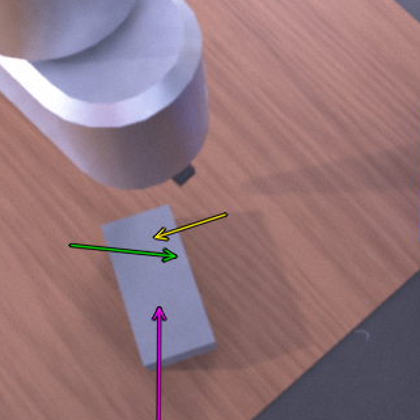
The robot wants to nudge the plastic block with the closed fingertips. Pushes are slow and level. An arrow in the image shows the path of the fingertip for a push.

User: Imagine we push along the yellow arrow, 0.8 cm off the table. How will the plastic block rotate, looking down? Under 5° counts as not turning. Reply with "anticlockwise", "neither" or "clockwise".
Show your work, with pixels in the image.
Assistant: The push goes from (225, 214) to (155, 237).
In the image, it goes mostly left.
The center of mass is at (159, 287).
The push's line passes above the center of mass.
Pushing left, above the center of mass, turns it counterclockwise.
Answer: anticlockwise
